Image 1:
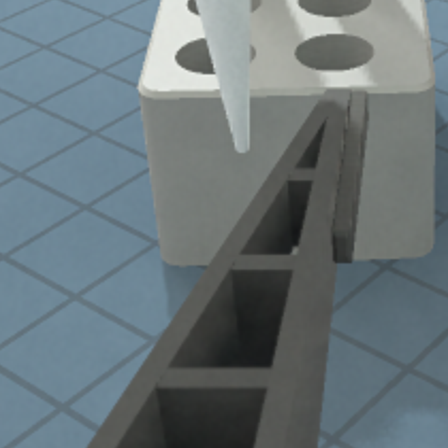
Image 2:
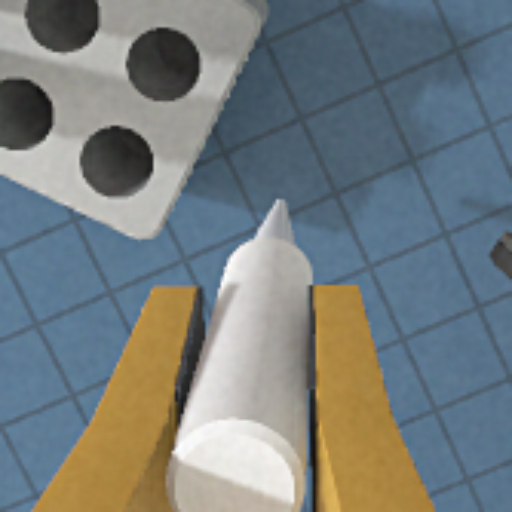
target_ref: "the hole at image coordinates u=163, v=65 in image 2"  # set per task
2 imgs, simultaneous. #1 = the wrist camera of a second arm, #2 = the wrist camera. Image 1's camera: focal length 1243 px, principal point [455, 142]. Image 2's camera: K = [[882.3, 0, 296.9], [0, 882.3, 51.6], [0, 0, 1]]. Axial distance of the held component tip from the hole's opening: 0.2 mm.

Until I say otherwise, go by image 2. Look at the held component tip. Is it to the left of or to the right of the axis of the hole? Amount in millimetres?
23.0 mm right
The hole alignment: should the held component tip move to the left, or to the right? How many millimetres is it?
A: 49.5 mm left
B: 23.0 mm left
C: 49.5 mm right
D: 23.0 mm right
B
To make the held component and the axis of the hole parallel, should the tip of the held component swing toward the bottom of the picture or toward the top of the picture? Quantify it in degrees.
2° down
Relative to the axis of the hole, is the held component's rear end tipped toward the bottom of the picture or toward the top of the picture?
down
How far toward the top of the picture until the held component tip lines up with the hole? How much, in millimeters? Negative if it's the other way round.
+27.9
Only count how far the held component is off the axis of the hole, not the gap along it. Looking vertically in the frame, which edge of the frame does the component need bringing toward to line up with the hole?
The top edge
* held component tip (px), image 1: [242, 149]
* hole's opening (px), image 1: [334, 52]
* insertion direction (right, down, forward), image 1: [-0.02, 0.84, 0.54]
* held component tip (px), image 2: [281, 203]
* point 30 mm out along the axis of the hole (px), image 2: [134, 89]
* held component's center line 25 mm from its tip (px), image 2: [273, 249]
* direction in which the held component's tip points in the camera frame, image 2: [0.03, -0.14, 0.99]
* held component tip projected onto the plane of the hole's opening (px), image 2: [281, 203]
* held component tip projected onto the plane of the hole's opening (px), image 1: [242, 150]
